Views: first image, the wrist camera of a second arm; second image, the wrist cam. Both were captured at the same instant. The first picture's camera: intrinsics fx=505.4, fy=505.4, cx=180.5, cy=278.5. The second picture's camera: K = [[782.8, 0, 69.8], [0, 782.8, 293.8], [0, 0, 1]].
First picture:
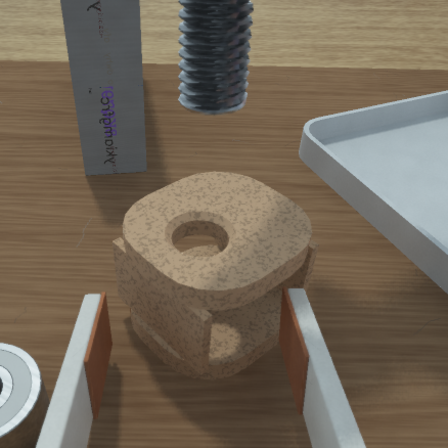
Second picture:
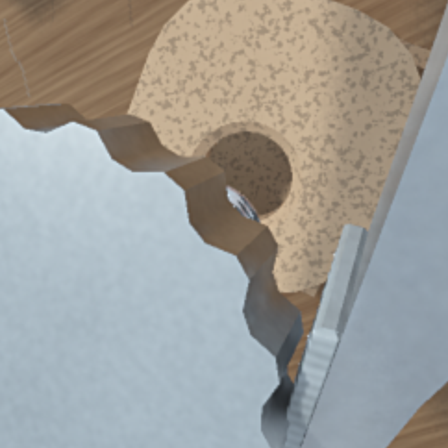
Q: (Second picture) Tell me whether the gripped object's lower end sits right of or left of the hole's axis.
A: right
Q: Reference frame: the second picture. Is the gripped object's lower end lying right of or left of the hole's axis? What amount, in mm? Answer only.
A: right, 2.0 mm
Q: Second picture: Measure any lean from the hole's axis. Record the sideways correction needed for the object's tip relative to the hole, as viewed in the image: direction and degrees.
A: Left, 2.5°
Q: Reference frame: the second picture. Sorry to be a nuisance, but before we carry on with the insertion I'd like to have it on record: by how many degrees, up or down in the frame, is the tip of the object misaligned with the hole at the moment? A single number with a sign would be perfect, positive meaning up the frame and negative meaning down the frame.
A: -2.3°
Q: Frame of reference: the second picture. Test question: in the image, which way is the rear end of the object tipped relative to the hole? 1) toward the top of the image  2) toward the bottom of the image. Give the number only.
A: 1
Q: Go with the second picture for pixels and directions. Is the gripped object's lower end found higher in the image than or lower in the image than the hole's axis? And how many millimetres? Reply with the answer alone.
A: lower, 1.0 mm
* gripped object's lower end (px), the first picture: (212, 102)
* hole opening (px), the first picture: (200, 232)
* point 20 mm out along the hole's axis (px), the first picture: (203, 174)
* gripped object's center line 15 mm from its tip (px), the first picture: (214, 33)
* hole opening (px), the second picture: (243, 180)
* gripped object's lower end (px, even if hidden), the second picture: (206, 236)
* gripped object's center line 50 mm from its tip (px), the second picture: (50, 351)
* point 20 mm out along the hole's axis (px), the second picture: (221, 200)
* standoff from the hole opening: 40.6 mm
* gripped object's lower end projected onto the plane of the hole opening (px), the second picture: (253, 186)
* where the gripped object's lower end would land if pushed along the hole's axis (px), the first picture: (204, 237)
